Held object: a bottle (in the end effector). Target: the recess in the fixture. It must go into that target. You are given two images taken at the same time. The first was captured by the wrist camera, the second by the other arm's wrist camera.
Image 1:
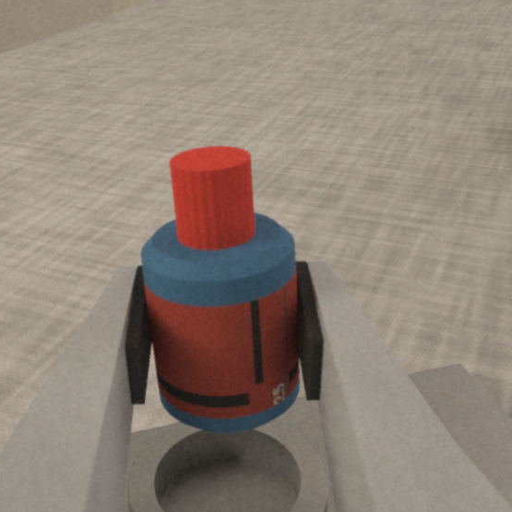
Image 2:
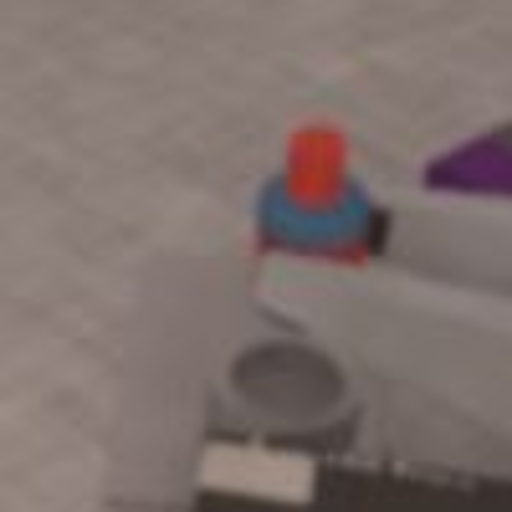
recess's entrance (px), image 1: (227, 477)
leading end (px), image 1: (230, 395)
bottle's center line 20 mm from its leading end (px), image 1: (221, 291)
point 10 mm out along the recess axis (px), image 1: (225, 437)
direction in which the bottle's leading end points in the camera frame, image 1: [0.08, 0.90, 0.42]
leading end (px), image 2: (306, 305)
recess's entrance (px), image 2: (288, 377)
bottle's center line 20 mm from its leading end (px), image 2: (311, 230)
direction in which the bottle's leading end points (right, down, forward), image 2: [0.00, 0.71, 0.70]
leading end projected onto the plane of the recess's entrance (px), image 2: (294, 375)
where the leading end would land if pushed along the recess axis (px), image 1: (233, 482)
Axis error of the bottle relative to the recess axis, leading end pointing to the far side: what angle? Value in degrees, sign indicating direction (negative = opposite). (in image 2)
1
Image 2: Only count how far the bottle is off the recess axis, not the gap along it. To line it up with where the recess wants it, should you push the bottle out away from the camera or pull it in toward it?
Pull in
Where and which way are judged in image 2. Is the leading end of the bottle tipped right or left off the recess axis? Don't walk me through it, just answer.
right
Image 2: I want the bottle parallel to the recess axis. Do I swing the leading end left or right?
left
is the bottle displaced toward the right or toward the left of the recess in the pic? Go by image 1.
toward the right
